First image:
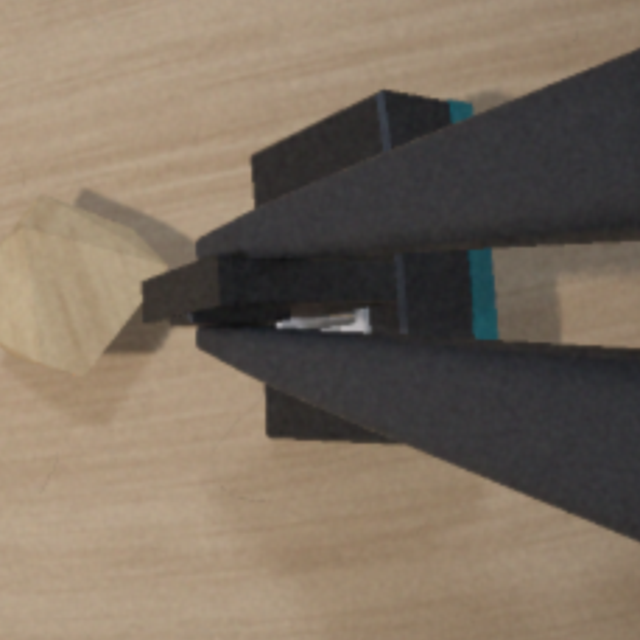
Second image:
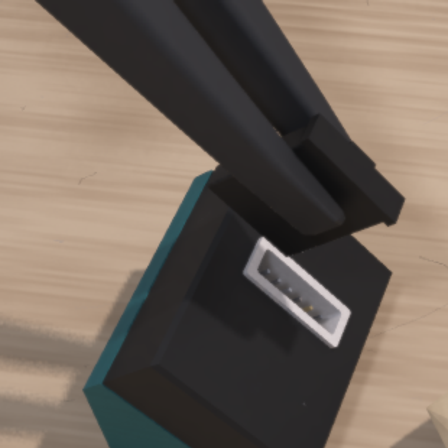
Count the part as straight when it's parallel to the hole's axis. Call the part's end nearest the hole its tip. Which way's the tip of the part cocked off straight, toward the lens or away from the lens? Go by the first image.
Toward
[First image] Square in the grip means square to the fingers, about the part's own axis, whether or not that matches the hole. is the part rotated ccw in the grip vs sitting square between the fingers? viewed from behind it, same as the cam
yes
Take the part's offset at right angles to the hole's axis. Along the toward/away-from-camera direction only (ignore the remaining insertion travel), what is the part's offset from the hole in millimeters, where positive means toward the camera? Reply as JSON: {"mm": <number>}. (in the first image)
{"mm": 21.3}
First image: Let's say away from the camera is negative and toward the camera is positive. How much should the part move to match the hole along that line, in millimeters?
-21.3 mm
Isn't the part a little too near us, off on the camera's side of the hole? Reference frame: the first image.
Yes
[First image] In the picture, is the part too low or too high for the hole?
It's too high in the picture.
